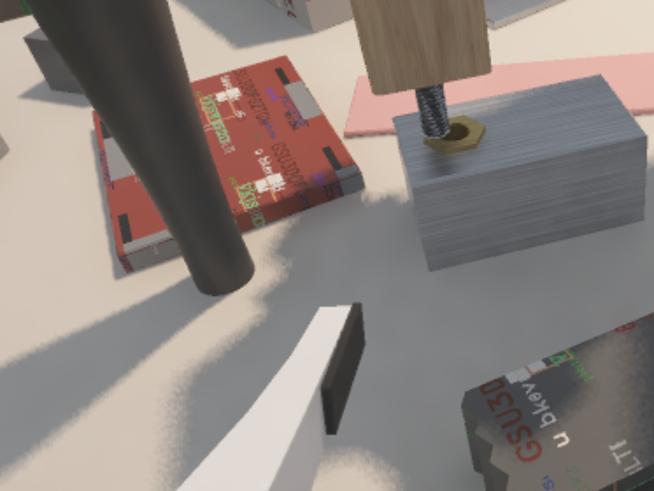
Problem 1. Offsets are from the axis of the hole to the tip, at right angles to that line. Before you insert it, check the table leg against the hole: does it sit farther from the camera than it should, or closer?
Closer
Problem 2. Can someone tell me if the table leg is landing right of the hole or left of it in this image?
It's landing left of it.
